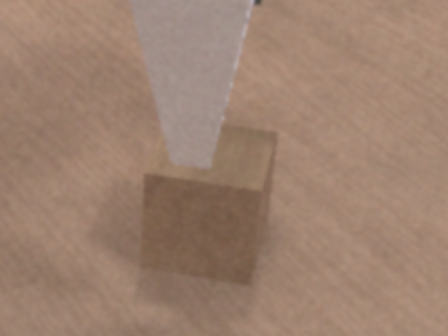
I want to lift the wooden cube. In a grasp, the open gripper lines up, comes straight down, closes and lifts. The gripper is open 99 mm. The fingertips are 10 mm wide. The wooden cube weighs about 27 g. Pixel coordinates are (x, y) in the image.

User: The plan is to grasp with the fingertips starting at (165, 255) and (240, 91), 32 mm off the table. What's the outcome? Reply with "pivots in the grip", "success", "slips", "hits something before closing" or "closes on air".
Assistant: success
